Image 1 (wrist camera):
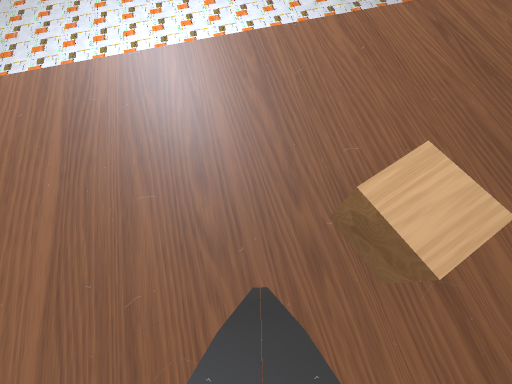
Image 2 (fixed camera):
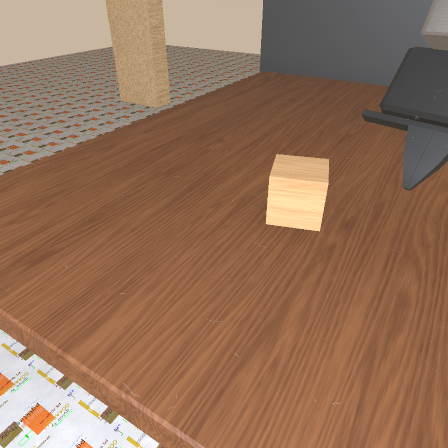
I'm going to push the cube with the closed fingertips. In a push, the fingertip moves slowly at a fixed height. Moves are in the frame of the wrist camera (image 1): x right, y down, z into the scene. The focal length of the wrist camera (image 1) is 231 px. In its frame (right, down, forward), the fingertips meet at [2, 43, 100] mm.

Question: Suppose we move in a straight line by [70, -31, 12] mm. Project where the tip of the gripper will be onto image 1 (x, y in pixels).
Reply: [404, 216]

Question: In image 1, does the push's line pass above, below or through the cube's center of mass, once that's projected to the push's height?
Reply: Through it

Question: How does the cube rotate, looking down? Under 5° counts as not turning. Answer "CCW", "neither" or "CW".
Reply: neither

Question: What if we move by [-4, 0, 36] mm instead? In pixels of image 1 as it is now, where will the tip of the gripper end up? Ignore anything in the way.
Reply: [252, 264]
